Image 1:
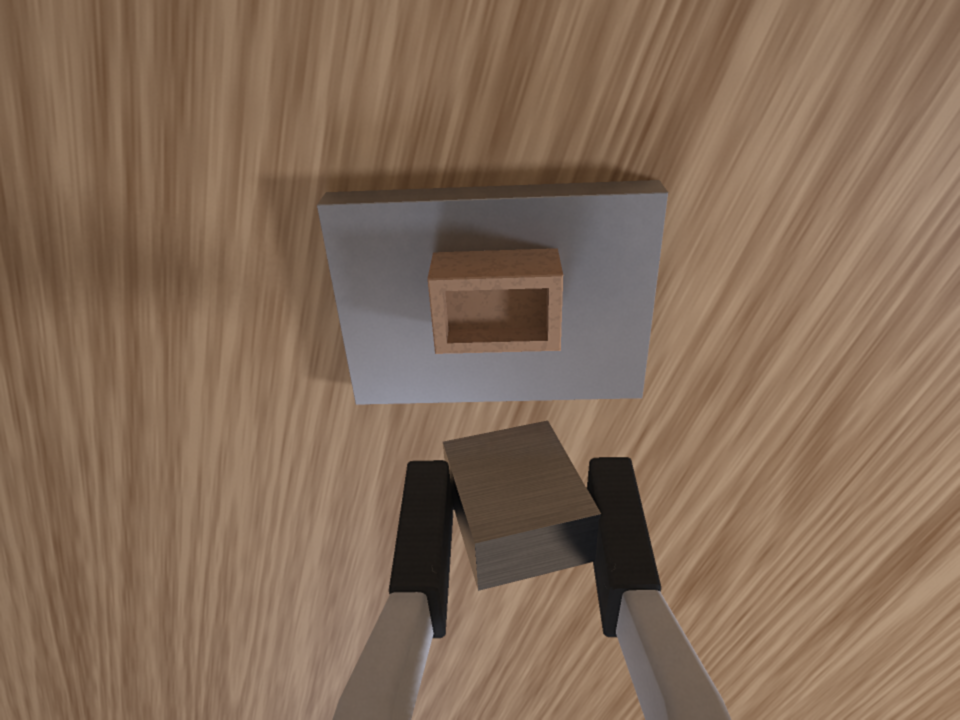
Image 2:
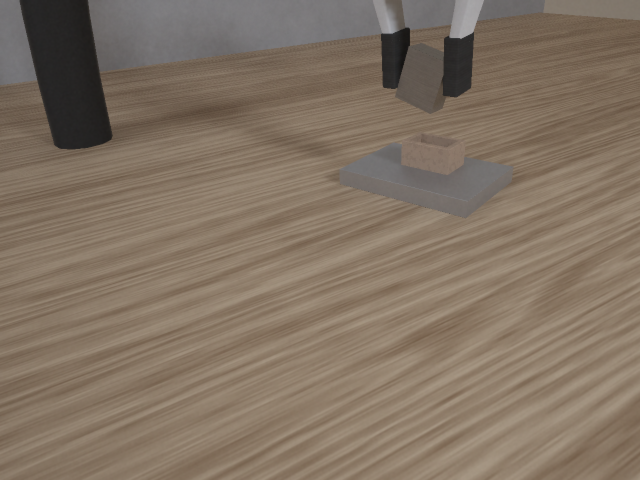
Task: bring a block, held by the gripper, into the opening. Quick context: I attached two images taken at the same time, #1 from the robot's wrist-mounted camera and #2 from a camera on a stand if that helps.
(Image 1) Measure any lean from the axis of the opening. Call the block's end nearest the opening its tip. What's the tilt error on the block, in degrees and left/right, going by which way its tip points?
16° left
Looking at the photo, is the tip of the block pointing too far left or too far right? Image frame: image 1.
It's pointing too far left.
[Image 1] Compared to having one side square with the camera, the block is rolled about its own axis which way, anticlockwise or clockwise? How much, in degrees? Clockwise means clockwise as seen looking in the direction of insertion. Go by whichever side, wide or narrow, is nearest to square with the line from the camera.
Clockwise, 15°
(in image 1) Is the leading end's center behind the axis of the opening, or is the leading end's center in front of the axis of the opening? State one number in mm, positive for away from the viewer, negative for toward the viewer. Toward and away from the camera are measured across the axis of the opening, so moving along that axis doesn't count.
+22
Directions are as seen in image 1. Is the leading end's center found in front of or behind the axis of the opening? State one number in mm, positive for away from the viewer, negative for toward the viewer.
+22
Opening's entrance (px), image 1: (496, 316)
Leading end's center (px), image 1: (497, 453)
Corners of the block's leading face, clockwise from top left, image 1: (442, 441), (547, 420), (547, 464), (447, 486)
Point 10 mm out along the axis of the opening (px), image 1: (496, 336)
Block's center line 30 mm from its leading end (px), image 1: (537, 548)
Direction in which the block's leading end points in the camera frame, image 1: [-0.25, -0.52, 0.82]
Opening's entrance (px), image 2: (433, 140)
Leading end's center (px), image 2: (418, 102)
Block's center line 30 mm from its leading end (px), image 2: (433, 54)
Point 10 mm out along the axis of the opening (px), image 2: (434, 125)
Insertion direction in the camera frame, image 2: [0.04, 0.88, 0.47]
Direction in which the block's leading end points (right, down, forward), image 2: [-0.17, 0.77, 0.61]
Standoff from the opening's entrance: 29 mm
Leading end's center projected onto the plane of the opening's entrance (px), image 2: (416, 149)
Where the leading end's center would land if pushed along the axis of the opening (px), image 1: (496, 383)
